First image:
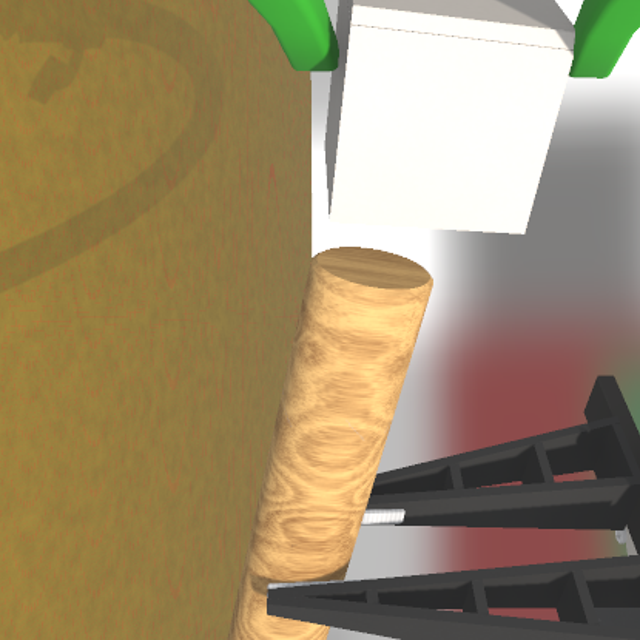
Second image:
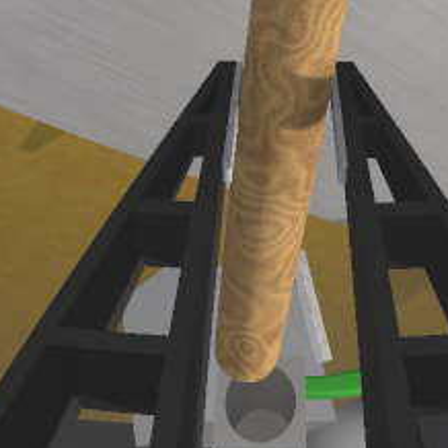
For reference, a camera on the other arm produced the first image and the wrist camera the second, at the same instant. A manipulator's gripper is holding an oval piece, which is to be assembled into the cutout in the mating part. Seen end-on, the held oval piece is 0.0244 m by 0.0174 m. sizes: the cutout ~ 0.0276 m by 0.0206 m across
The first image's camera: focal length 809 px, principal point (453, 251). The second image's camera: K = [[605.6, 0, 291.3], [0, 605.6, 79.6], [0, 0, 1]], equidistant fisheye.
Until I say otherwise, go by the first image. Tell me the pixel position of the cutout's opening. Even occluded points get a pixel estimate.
(420, 187)
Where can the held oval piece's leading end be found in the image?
(374, 267)
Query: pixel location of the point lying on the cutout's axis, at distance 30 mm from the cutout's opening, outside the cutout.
(397, 315)
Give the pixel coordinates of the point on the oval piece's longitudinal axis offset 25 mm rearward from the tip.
(347, 370)
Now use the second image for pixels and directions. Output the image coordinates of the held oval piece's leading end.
(246, 349)
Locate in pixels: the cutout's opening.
(260, 401)
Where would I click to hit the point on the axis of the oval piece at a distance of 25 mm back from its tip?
(256, 285)
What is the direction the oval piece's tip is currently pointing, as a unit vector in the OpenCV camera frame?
[-0.14, 0.90, 0.42]
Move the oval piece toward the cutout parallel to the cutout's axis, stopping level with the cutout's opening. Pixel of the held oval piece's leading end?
(249, 385)
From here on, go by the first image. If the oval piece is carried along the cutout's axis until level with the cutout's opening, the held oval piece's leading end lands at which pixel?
(388, 175)
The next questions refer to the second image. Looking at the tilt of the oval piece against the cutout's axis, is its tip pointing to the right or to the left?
left
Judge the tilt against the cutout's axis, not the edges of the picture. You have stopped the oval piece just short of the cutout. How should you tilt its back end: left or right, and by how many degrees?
Left, 7.9°
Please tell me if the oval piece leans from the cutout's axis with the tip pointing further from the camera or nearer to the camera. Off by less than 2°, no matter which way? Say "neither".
nearer
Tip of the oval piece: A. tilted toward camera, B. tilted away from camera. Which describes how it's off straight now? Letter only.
A
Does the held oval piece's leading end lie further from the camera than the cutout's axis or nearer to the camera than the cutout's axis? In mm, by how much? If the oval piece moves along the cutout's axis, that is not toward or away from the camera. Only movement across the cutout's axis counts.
5.6 mm further
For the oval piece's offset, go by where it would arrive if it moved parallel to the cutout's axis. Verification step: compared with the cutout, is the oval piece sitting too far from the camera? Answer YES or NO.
YES
